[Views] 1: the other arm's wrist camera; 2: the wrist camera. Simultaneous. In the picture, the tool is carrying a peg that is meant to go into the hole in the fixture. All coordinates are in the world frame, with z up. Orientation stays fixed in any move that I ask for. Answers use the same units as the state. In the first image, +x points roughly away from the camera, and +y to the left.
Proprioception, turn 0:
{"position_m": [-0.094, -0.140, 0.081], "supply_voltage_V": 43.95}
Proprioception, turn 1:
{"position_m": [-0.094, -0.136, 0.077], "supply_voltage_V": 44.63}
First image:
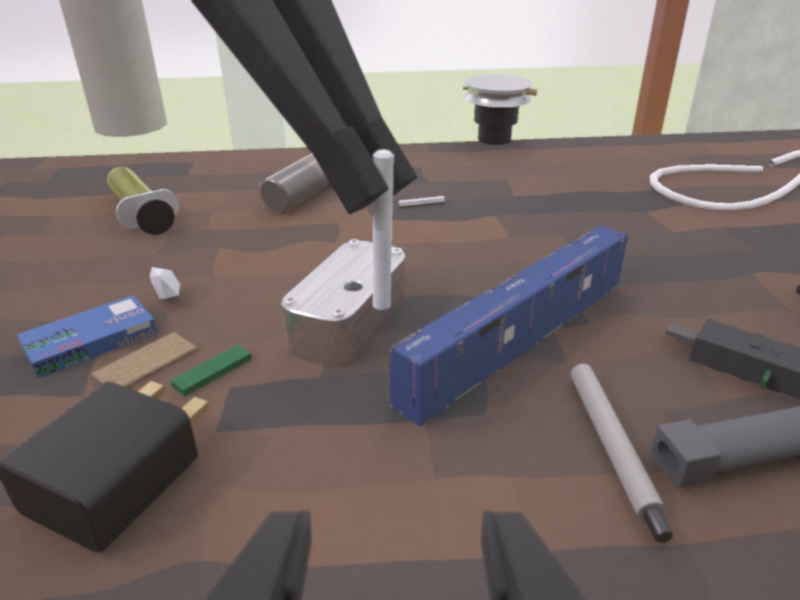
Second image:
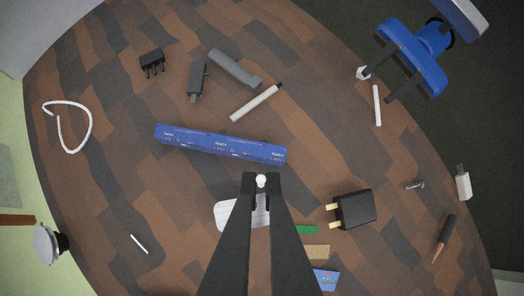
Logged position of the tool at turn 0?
[-0.094, -0.140, 0.081]
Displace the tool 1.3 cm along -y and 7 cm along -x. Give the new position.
[-0.164, -0.149, 0.077]
